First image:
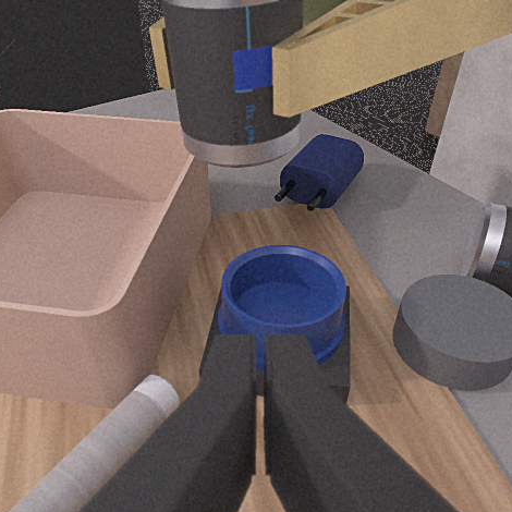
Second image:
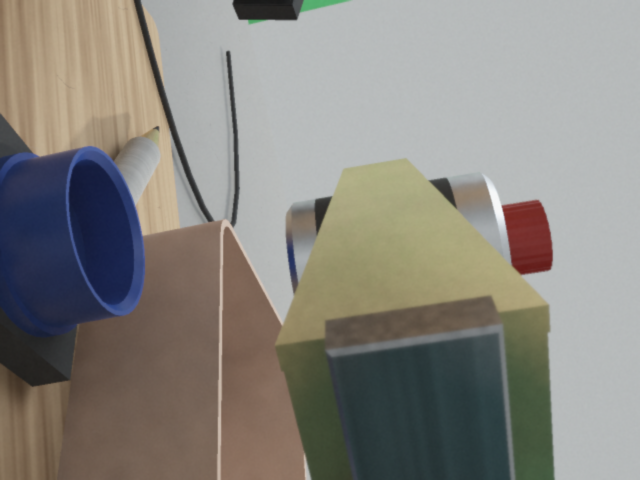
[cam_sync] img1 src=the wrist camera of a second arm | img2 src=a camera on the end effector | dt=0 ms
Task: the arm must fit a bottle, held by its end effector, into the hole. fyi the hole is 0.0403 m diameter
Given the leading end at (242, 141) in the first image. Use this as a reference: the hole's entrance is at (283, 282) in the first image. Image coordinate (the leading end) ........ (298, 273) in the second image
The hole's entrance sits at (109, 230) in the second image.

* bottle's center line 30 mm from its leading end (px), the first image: (235, 42)
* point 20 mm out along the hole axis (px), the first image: (286, 238)
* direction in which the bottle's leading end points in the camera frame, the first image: [0.06, 0.71, 0.70]
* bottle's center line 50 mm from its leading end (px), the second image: (482, 244)
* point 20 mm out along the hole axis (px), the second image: (179, 216)
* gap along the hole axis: 48 mm
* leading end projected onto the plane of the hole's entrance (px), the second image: (133, 304)
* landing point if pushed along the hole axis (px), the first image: (242, 256)

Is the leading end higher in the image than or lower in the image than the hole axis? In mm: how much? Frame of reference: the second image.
lower, 21 mm

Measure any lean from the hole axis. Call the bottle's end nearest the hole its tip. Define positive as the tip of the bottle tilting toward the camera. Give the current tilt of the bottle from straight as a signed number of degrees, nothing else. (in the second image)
3.0

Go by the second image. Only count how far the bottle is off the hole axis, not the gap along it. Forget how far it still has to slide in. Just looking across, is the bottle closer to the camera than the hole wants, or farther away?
farther away

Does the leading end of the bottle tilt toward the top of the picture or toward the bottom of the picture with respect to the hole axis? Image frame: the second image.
up

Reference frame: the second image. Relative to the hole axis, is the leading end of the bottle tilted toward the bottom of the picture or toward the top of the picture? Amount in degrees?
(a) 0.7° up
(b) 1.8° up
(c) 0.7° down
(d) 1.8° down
b

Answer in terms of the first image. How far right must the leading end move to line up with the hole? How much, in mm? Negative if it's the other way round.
+16

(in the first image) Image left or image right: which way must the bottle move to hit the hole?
Image right
